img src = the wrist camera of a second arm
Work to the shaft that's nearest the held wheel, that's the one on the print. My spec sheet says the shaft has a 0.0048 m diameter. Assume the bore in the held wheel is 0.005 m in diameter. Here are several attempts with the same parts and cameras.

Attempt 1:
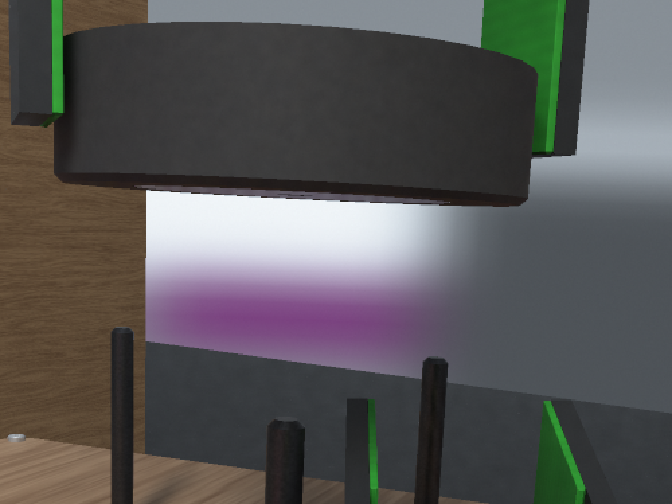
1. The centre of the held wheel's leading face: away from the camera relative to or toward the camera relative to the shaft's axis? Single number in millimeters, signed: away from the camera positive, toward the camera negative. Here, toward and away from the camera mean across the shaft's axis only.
0.0
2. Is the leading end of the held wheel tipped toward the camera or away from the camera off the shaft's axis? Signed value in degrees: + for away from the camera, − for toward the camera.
0

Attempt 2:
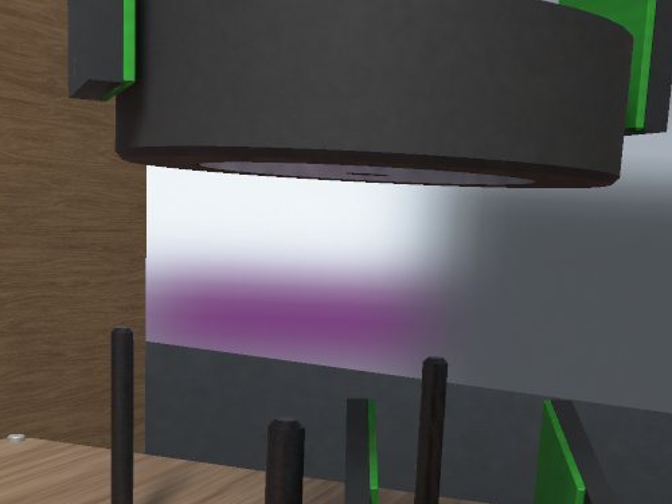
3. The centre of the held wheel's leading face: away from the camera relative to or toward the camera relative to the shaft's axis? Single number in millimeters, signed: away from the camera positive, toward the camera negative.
-7.1
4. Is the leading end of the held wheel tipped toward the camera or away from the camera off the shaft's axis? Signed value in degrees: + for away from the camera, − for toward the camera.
0

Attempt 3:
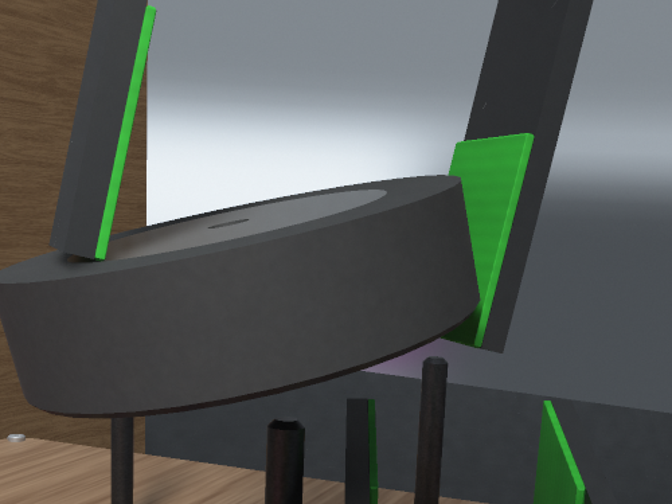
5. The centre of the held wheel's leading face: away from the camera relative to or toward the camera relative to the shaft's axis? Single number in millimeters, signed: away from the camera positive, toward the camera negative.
-1.4
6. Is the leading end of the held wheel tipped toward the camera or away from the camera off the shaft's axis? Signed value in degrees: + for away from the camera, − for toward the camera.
5

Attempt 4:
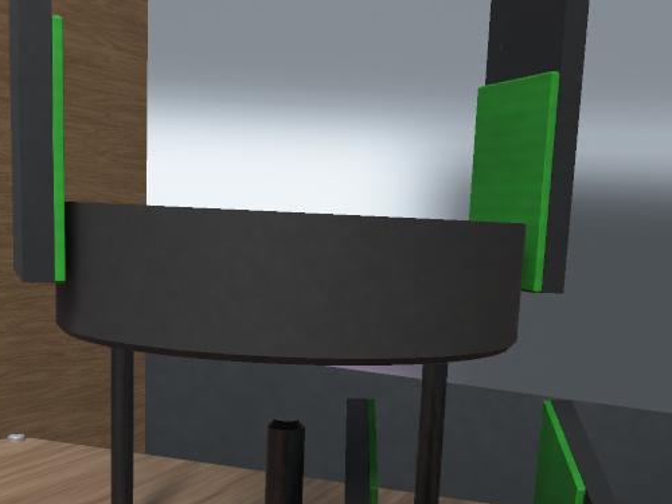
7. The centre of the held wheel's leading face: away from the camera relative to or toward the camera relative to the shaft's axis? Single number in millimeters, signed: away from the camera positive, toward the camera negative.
0.0
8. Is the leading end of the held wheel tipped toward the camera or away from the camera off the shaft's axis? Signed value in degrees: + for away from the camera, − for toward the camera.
0
